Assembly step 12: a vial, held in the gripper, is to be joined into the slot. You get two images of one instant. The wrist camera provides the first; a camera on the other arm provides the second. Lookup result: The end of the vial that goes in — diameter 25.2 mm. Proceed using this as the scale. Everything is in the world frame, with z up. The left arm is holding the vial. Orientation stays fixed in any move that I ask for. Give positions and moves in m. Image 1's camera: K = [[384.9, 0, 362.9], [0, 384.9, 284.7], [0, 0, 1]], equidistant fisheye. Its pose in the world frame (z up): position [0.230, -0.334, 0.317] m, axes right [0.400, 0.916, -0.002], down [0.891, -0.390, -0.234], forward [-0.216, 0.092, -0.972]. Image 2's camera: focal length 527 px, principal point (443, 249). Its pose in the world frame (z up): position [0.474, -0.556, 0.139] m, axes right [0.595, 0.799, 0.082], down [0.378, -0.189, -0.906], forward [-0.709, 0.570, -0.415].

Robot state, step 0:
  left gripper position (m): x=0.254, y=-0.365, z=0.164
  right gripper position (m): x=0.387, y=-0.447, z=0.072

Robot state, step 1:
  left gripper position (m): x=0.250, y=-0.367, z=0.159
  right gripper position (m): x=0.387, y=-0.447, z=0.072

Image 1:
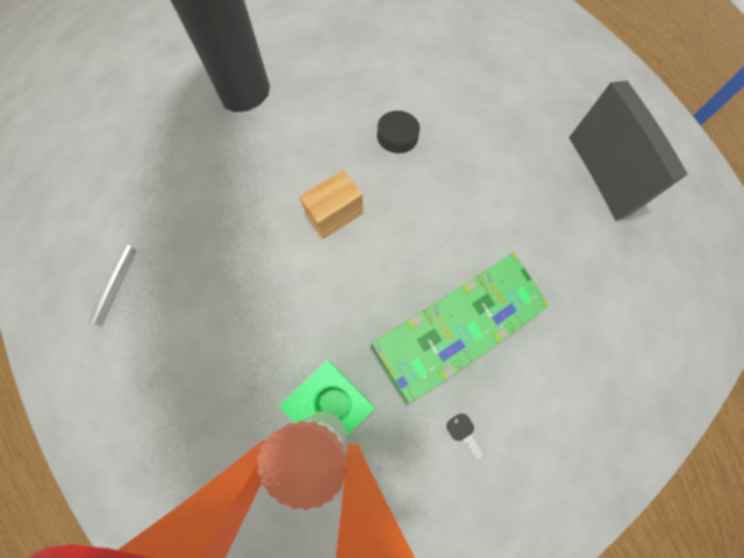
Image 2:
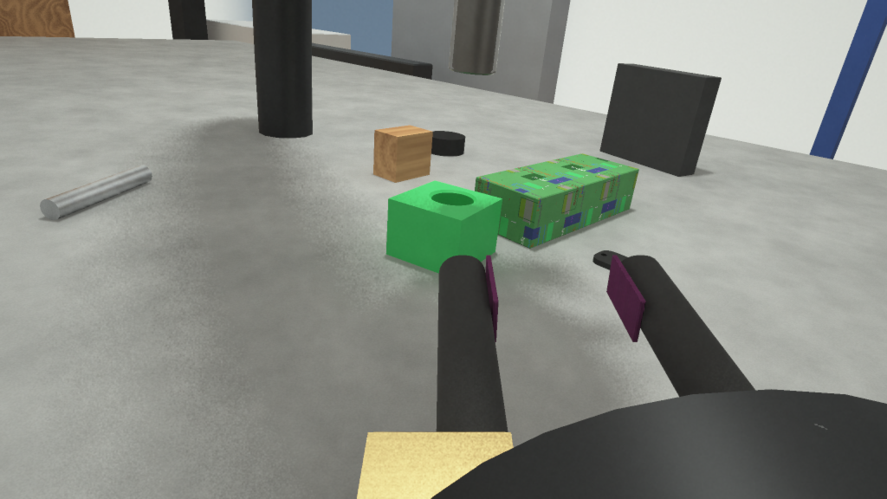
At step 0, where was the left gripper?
x=0.254, y=-0.365, z=0.164

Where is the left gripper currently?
x=0.250, y=-0.367, z=0.159
